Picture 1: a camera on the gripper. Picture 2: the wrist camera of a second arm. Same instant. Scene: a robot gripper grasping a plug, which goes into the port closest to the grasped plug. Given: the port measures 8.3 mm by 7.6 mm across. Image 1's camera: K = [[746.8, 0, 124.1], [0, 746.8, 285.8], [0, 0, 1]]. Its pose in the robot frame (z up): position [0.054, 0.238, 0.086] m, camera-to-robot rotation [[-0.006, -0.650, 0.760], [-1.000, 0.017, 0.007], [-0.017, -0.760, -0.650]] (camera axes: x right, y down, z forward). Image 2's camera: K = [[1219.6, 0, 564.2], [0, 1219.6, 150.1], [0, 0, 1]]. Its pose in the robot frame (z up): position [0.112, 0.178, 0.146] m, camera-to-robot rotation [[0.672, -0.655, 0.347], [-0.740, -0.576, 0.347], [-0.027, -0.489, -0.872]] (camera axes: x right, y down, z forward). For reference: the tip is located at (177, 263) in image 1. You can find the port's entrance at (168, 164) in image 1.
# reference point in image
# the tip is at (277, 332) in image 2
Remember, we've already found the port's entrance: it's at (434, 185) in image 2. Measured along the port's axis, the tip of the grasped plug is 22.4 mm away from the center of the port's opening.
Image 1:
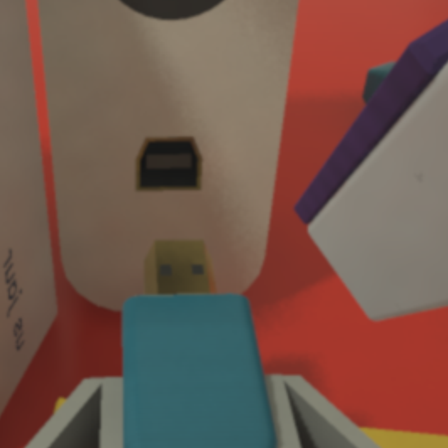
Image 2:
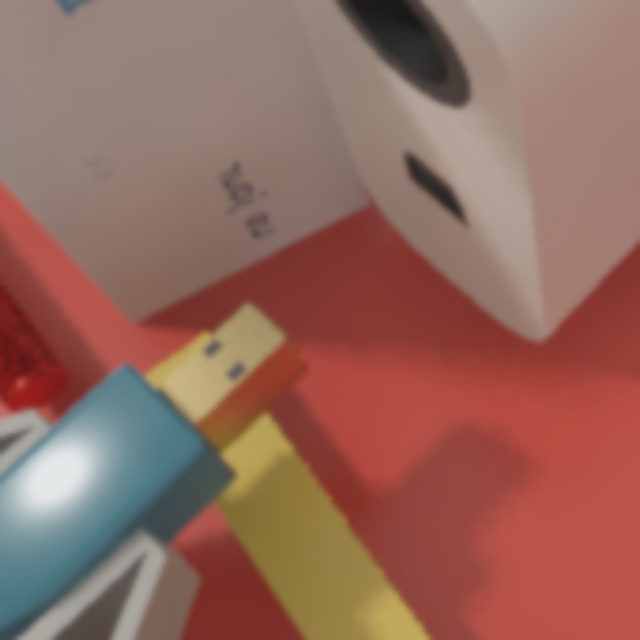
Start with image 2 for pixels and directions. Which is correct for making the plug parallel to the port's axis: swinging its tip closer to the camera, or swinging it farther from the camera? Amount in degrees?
0°
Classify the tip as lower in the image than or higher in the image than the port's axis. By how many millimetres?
0.1 mm higher
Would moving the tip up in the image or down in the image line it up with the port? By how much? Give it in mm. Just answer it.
0.1 mm down
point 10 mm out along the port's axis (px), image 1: (172, 204)
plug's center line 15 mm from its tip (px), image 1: (186, 353)
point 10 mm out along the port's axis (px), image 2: (366, 249)
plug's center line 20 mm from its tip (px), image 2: (119, 479)
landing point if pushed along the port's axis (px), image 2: (433, 185)
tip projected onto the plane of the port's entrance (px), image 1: (168, 164)
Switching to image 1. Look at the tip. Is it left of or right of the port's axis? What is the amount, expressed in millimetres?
0.1 mm left
